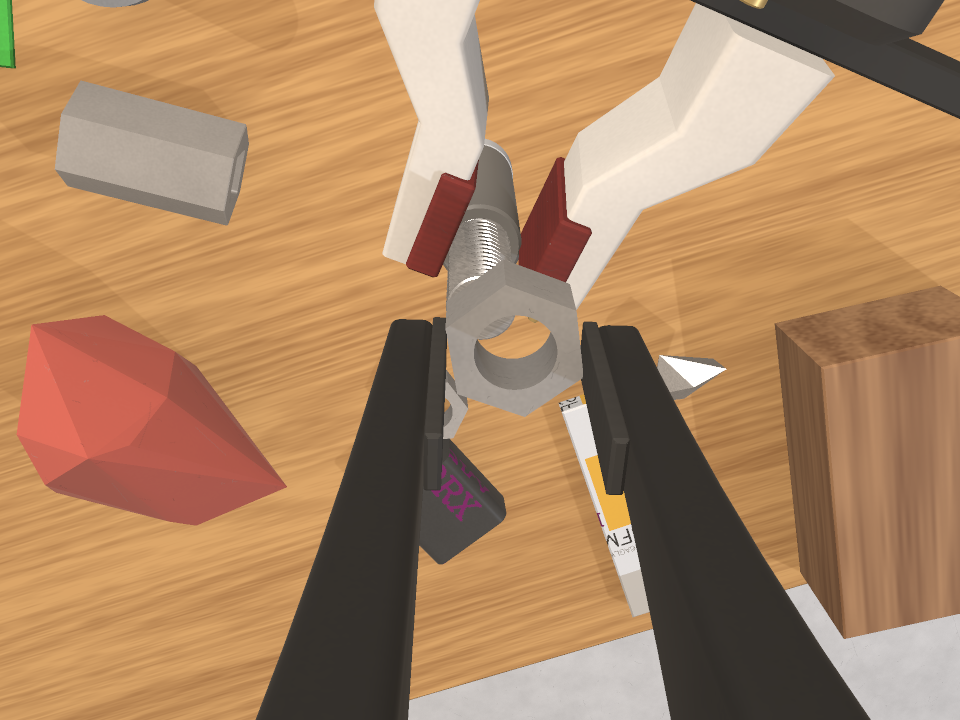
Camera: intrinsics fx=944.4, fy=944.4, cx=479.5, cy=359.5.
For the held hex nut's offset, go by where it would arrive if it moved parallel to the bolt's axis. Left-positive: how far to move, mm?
4.9 mm
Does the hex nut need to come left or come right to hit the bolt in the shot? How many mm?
Left, 4.9 mm
